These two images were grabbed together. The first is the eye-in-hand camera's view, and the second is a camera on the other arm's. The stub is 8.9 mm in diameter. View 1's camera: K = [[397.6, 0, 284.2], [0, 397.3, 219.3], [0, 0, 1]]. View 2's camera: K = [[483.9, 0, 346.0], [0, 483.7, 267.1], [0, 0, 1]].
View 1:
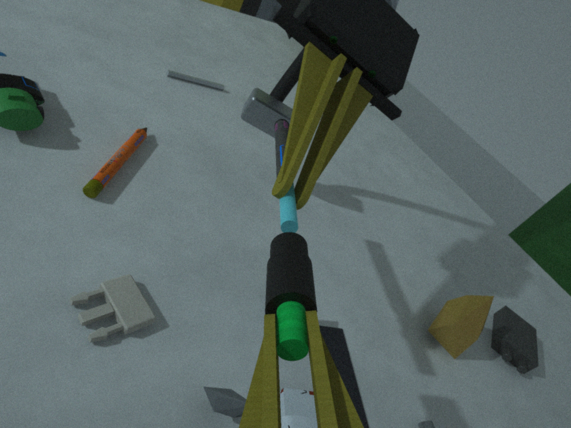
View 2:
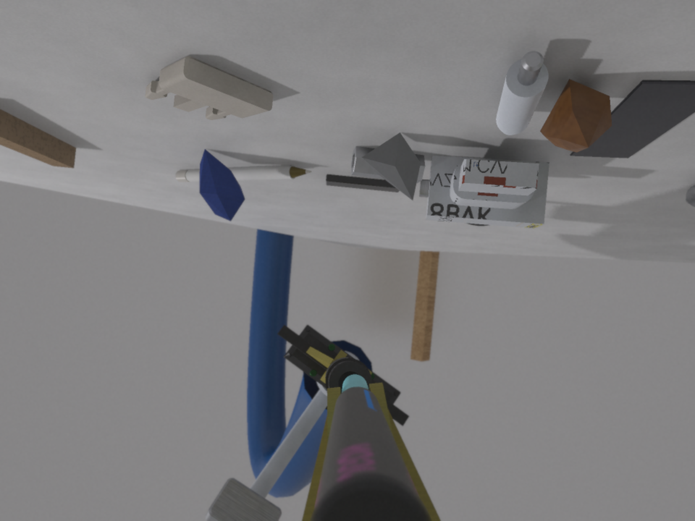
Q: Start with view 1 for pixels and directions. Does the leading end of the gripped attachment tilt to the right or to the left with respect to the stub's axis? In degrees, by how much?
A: right, 1 degree
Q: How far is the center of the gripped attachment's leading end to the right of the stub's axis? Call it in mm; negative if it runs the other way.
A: -1.0
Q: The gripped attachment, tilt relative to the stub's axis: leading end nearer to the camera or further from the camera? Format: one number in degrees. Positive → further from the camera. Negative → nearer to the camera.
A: 3
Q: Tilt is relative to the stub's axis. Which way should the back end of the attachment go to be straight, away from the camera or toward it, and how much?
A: Away from the camera, 3 degrees.
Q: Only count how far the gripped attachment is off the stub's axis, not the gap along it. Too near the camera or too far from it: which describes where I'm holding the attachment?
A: Too near the camera.
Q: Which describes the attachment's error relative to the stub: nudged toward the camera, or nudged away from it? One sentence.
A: It's nudged toward the camera.
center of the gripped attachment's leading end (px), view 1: (288, 247)
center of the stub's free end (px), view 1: (289, 227)
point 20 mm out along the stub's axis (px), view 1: (291, 253)
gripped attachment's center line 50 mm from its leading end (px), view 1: (291, 328)
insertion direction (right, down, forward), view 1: [-0.03, -0.58, 0.82]
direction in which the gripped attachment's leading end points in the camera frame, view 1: [-0.01, -0.53, 0.85]
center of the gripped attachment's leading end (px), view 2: (350, 383)
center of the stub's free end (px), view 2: (354, 387)
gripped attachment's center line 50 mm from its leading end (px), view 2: (345, 377)
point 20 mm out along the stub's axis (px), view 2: (354, 381)
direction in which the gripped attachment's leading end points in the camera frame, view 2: [0.05, -0.17, -0.98]
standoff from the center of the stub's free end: 17.3 mm
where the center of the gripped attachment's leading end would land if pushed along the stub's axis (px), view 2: (350, 388)
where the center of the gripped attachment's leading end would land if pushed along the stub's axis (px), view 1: (287, 225)
